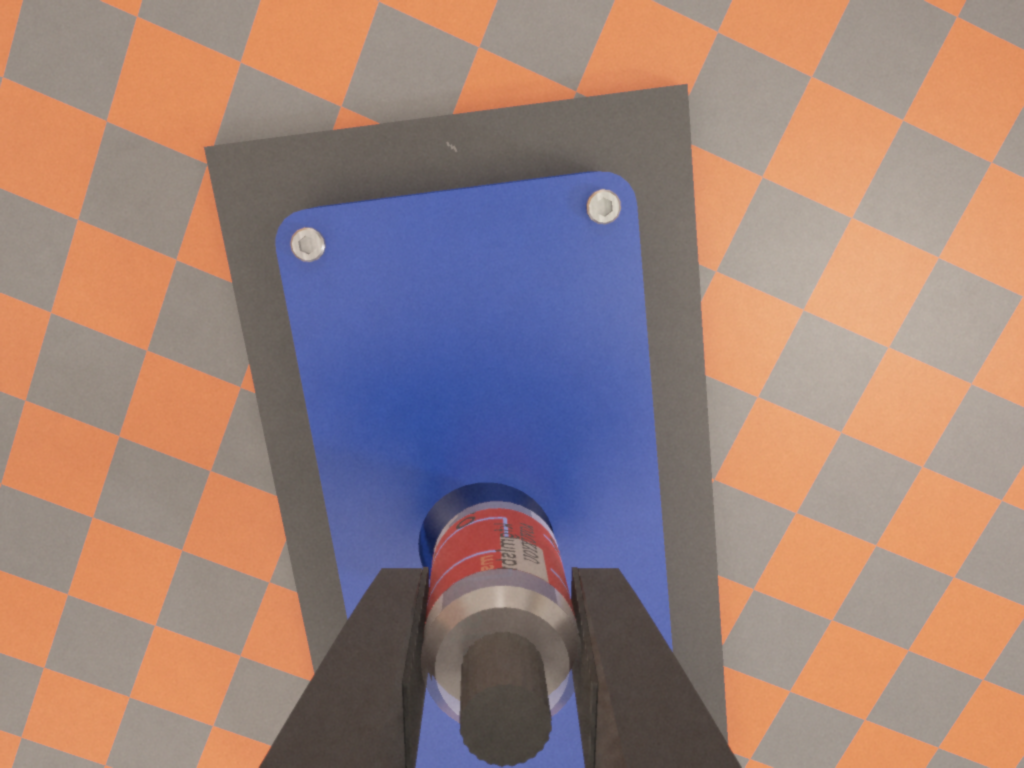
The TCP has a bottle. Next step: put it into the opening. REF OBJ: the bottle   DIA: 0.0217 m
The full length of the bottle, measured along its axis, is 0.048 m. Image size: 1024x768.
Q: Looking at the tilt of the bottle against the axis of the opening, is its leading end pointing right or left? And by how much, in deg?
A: Left, 1°
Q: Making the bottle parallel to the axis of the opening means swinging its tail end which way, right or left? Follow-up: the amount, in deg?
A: Left, 1°
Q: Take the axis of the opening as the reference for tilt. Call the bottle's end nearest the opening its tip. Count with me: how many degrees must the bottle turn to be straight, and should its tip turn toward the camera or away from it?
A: 3 degrees, toward the camera.
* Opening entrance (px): (486, 546)
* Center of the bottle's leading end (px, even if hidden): (496, 556)
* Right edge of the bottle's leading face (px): (546, 555)
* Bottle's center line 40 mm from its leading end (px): (503, 687)
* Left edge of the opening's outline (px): (418, 546)
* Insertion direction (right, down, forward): [-0.01, -0.26, 0.97]
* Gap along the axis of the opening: 0.0040 m
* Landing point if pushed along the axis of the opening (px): (496, 546)
